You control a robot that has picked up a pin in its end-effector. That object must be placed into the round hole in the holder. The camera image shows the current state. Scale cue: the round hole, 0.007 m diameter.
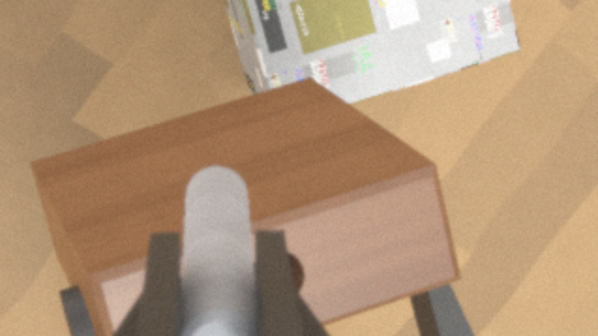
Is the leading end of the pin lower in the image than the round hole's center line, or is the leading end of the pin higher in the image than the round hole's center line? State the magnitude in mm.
Higher, 13.5 mm
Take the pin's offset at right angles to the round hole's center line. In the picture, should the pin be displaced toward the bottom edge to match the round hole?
Yes
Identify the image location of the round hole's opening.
[276, 278]
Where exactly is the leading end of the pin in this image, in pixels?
[216, 194]
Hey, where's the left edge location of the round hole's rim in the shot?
[247, 281]
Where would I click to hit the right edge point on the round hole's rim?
[304, 276]
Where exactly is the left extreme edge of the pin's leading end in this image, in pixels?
[192, 194]
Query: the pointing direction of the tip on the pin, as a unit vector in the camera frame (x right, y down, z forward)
[-0.04, -0.18, 0.98]
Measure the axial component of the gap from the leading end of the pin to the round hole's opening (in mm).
9.4 mm
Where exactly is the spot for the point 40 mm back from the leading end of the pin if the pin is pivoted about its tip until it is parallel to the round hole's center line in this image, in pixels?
[324, 316]
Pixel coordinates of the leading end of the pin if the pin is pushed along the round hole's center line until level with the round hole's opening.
[197, 172]
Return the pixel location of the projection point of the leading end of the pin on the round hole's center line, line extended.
[298, 304]
